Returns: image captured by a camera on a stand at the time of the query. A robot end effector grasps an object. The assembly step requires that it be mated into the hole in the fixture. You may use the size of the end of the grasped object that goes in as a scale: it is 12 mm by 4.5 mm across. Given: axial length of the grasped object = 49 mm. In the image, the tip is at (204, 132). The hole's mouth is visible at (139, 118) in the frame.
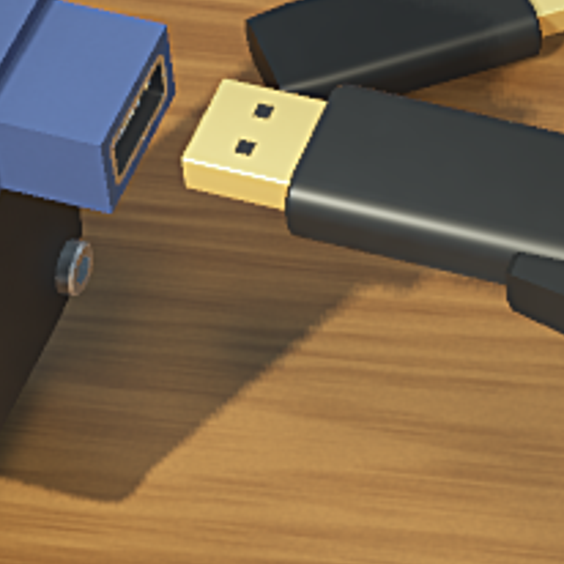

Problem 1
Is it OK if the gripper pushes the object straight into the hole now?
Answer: Yes. It's lined up and straight, so push it straight in.
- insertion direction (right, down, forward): [-0.96, -0.23, 0.13]
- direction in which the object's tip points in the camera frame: [-0.97, -0.23, 0.13]
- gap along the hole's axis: 7 mm
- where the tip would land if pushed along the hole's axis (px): (140, 117)
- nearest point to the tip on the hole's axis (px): (203, 134)
